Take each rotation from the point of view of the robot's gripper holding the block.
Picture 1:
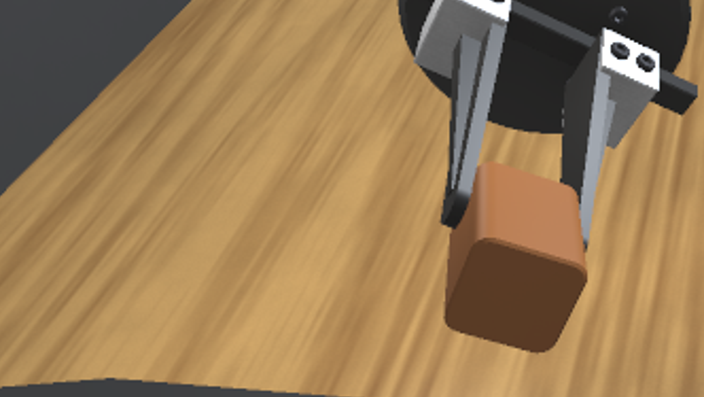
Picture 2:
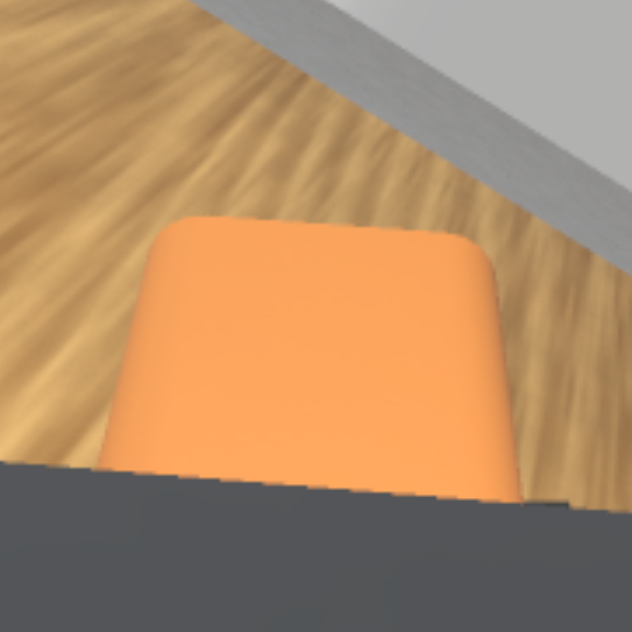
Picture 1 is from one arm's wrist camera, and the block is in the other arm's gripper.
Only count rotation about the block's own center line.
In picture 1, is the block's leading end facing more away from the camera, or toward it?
Toward
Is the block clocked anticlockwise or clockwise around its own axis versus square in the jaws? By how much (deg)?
Clockwise, 5°
